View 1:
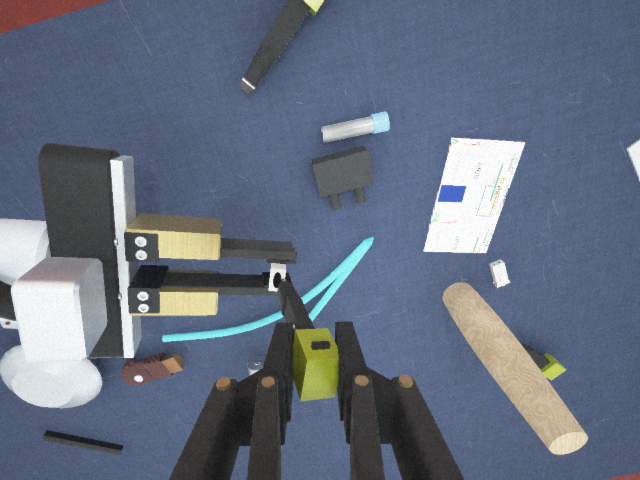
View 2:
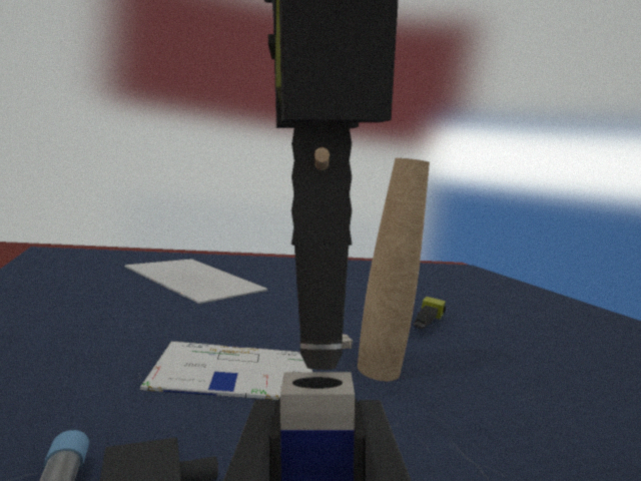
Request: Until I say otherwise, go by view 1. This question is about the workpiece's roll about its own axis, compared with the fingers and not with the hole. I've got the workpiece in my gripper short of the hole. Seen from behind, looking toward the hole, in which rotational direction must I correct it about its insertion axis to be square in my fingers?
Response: Counter-clockwise

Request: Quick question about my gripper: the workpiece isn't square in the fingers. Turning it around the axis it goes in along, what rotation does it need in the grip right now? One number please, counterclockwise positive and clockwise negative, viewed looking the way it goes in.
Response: 9°

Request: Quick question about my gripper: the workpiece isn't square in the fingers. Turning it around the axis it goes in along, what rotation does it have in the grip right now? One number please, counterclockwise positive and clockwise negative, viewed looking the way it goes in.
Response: -9°

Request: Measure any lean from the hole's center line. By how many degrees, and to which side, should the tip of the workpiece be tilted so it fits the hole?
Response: 11° to the right

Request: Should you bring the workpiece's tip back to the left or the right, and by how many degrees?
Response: The right, 11°

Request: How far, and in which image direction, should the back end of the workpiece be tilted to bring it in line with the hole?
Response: 11° to the left

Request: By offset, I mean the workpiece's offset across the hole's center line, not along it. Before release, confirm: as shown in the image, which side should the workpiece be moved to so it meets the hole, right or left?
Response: Left

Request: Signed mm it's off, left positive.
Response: -3 mm

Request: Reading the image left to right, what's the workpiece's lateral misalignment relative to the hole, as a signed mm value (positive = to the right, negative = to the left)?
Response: +3 mm

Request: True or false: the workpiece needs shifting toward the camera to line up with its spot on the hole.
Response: True
